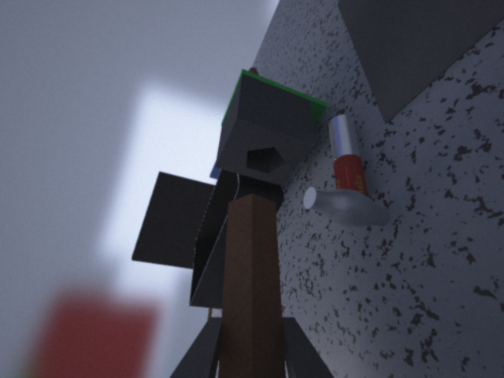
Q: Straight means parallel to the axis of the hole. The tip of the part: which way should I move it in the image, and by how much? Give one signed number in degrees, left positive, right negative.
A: -3°
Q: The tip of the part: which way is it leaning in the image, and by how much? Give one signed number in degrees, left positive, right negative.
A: 3°
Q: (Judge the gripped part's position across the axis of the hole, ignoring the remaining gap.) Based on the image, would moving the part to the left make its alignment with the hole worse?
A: Yes
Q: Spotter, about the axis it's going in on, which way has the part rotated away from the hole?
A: Counterclockwise
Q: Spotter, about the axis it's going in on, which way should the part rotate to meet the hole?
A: Clockwise
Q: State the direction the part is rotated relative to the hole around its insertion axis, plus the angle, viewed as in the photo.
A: counterclockwise, 22°
